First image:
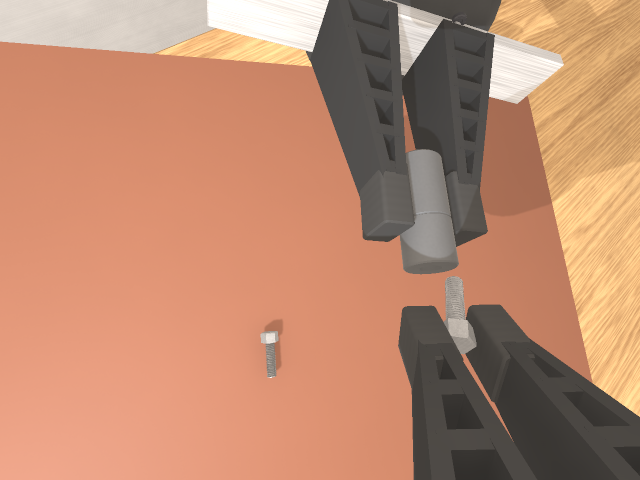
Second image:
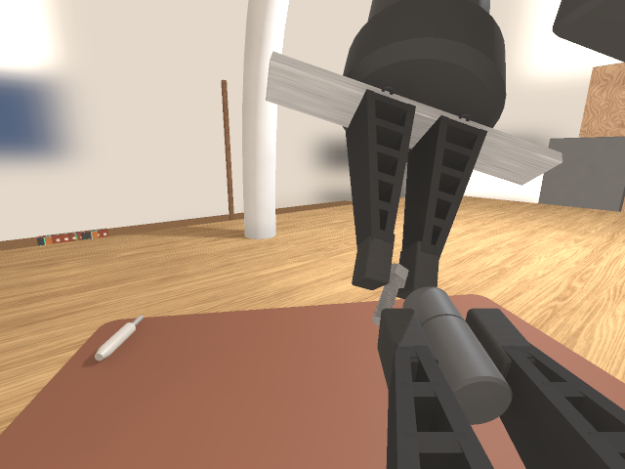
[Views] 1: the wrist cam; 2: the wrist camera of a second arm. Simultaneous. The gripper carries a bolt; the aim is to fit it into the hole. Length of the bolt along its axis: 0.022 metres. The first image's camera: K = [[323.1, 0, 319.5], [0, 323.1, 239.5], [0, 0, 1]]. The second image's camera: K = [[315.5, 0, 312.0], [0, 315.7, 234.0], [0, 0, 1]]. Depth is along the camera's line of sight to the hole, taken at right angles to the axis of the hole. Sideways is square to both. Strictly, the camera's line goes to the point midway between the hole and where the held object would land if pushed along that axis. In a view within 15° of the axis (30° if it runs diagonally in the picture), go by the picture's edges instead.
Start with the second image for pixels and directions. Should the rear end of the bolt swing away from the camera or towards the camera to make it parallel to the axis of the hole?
away

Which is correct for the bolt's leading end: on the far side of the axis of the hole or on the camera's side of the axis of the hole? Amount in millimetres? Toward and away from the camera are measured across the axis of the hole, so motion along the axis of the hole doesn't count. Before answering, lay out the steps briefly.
The second image: tip at [379, 322], hole at [425, 305]
The first image: tip at [453, 281], hole at [430, 268]
Let g be the gap along the axis, d the offset away from the second image's camera, and s the offset to the right in the second image
s ≈ -14.9 mm
In the second image it looks 1.0 mm out along the axis: 0.65 g - 0.75 d - 0.08 s = 1.0
In the first image it looks 4.5 mm out along the axis: 0.97 g + 0.11 d - 0.2 s = 4.5
Solving: g = 1.4 mm, d = 1.5 mm
Final answer: far side, 1.5 mm

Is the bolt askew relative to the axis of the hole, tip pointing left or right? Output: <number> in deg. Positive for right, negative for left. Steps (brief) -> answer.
Tip at [379, 322]
20 mm back along its center line: [395, 274]
If it were straight, that would be at [369, 287]
The difference has a component of 29.9 px right
At about 2.79 px/mm, that's 29.9 / 2.79 = 10.7 mm
Its rear end leans asin(10.7 / 20) = 32° that way, so its tip points left
Final answer: -32

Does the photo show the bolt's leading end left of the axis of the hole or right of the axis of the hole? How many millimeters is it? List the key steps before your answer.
Tip at [379, 322], hole at [425, 305]
Gap along the axis ≈ 1.4 mm
Pushed straight in, it lands at [380, 325]
Its miss has a component of 49.7 px left
Scale that way ≈ 3.33 px/mm
Offset = 49.7 / 3.33 = 14.9 mm
Final answer: left, 14.9 mm
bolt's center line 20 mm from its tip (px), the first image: [456, 338]
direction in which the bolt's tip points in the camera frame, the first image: [0.27, -0.62, 0.73]
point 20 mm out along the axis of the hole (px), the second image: [407, 271]
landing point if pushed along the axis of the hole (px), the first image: [453, 276]

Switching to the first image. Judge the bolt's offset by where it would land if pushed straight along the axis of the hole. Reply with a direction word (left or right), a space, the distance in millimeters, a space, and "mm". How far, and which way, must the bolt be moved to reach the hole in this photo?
left 5.6 mm

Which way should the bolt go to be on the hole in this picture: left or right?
left
